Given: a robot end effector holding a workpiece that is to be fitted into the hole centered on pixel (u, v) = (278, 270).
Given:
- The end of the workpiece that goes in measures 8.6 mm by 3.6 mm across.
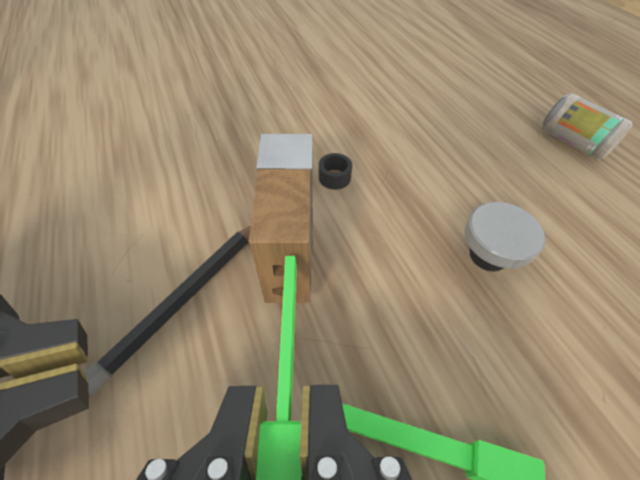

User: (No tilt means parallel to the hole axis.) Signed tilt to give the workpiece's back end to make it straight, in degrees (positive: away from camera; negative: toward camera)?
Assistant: -2°
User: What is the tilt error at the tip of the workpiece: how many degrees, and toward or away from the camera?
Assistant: 2° toward the camera
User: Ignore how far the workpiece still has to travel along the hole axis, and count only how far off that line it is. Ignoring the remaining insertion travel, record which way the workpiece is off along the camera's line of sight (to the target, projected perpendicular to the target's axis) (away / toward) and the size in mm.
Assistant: Toward, 12.7 mm
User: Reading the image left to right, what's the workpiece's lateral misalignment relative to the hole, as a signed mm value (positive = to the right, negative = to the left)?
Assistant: +5.1 mm
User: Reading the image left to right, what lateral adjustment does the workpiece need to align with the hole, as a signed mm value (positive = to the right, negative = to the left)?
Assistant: -5.1 mm
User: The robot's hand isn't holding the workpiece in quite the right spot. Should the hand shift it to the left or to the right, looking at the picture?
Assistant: It should shift it to the left.
